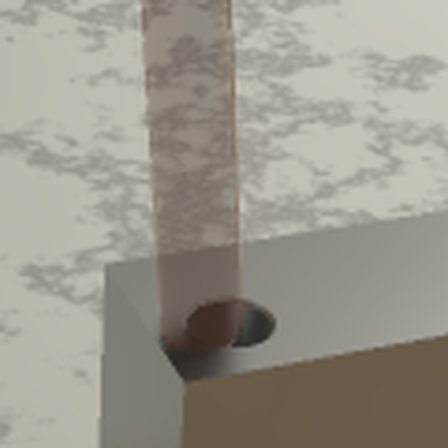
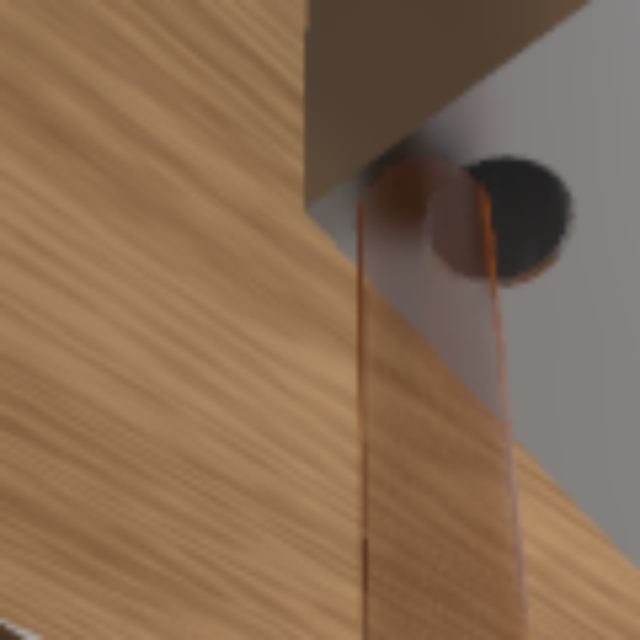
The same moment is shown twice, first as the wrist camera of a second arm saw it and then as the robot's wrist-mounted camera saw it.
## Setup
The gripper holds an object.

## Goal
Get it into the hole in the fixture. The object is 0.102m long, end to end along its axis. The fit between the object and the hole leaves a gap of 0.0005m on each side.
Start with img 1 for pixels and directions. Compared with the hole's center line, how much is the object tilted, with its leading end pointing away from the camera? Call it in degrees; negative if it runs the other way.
-1
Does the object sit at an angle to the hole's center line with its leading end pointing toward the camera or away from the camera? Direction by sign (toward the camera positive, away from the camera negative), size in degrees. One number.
1
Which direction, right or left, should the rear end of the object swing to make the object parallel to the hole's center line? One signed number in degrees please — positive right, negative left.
6
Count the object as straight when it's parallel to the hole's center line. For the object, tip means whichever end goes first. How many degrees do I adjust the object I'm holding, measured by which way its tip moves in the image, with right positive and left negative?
-6°
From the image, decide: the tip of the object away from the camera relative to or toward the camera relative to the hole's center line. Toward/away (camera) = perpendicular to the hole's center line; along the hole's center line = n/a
toward
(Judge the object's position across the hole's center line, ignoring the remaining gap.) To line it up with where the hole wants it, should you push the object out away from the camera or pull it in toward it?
Push out
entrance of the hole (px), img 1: [229, 322]
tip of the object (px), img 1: [201, 333]
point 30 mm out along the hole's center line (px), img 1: [243, 146]
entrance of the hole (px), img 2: [497, 226]
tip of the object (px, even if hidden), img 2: [422, 215]
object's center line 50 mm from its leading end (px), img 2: [445, 622]
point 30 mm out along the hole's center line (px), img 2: [517, 470]
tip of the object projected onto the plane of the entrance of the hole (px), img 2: [421, 203]
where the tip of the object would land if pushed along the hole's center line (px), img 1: [201, 343]
